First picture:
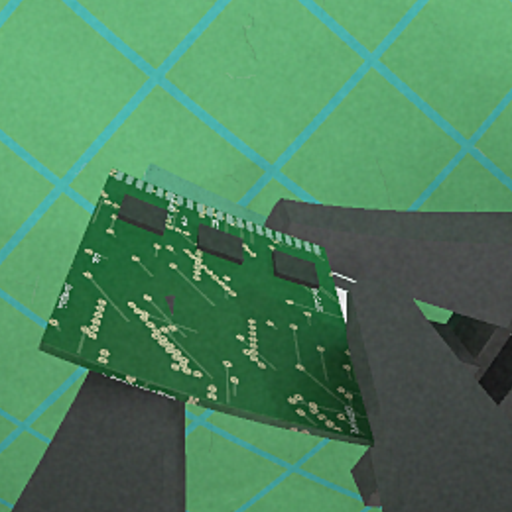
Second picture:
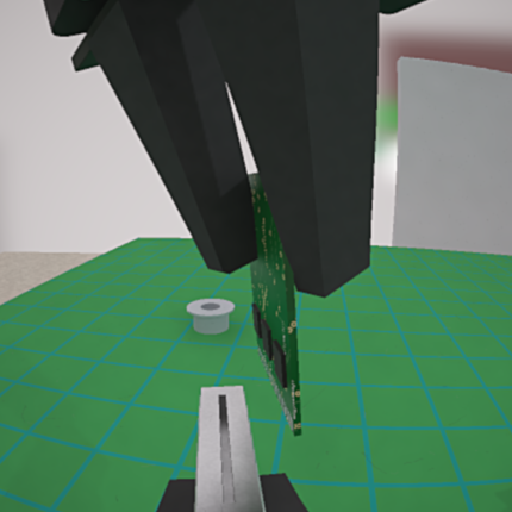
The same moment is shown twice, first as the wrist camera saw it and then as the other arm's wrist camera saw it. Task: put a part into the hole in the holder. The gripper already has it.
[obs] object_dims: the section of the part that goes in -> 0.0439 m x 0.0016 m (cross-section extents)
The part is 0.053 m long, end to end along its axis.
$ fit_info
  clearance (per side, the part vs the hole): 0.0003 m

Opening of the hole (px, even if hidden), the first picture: (245, 280)
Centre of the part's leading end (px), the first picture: (218, 213)
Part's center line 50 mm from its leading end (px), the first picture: (215, 389)
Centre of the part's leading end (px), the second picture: (276, 387)
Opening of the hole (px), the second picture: (224, 438)
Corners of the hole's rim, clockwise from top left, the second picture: (218, 394), (226, 394), (235, 502), (223, 503)
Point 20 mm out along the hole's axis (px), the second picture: (220, 360)
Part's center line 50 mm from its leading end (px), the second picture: (259, 187)
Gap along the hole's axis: 6.2 mm
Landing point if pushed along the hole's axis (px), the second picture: (275, 408)
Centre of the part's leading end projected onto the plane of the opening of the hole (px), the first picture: (219, 202)
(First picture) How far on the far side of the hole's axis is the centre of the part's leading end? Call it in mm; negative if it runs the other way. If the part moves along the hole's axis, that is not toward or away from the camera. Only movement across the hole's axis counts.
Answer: -18.0
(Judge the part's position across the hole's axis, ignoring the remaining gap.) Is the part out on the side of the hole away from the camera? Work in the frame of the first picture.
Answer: No
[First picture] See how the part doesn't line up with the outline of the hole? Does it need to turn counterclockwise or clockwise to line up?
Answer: clockwise
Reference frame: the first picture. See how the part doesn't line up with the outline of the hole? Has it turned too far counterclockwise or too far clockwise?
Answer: counterclockwise
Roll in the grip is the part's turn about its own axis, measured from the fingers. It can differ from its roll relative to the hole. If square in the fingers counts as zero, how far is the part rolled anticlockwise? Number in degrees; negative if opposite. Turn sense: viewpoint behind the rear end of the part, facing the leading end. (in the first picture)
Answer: -27
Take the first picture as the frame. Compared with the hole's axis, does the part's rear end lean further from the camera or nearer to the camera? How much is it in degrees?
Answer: Further, 5°
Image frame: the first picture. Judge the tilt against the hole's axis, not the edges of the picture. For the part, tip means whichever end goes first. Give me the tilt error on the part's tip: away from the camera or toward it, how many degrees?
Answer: Toward the camera, 5°
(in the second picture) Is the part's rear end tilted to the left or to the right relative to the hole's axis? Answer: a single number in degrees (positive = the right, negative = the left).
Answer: -4
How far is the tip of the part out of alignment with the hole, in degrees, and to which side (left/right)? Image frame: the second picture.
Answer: 4 degrees, right
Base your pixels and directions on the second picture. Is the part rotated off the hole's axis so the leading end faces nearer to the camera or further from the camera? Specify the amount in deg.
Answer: Further, 2°
